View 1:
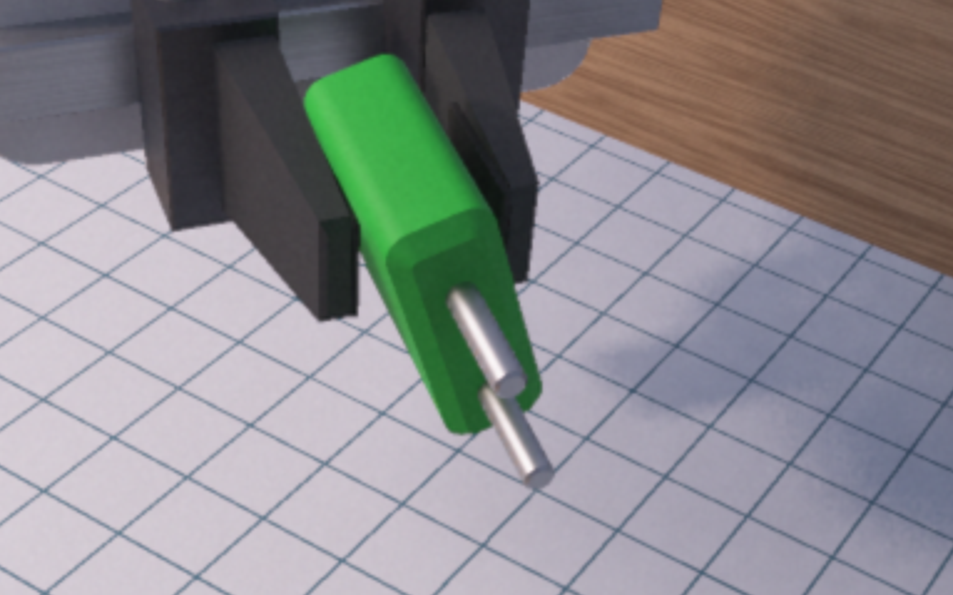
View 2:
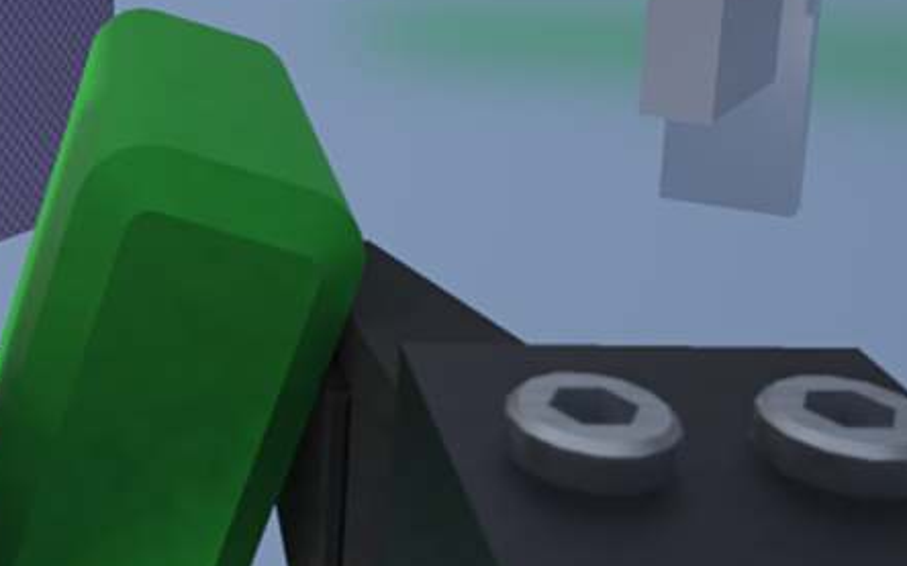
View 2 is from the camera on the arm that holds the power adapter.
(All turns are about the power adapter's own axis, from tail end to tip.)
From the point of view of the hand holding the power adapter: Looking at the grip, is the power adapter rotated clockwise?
Yes

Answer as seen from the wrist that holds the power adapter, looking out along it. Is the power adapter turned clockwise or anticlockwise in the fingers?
Clockwise
